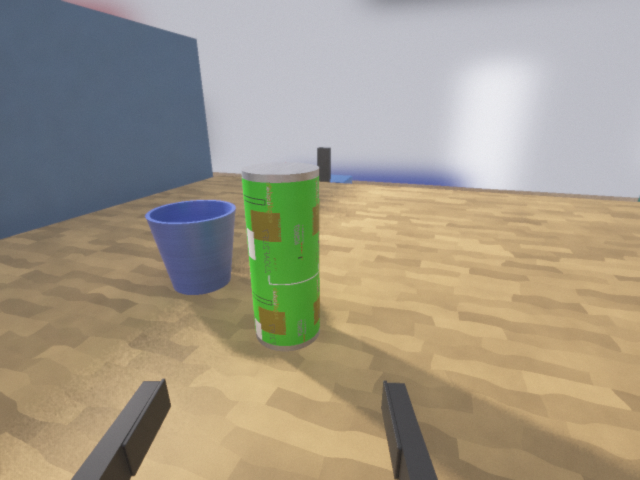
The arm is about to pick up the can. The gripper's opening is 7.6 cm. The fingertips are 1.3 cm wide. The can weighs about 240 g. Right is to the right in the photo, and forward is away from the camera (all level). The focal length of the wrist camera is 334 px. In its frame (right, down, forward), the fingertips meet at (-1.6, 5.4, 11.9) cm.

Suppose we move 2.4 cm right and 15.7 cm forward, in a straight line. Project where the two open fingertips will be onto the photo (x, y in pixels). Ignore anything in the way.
(282, 236) and (378, 237)

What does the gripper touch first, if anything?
The can

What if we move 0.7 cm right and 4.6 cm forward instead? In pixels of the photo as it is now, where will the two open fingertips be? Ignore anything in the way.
(223, 318) and (381, 318)

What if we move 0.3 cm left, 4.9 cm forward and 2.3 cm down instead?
(210, 352) and (357, 353)

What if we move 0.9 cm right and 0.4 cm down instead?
(194, 400) and (405, 402)

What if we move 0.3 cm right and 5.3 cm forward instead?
(219, 309) and (369, 310)

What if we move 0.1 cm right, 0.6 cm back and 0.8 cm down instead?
(168, 422) and (386, 425)

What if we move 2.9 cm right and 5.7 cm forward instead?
(272, 305) and (420, 305)
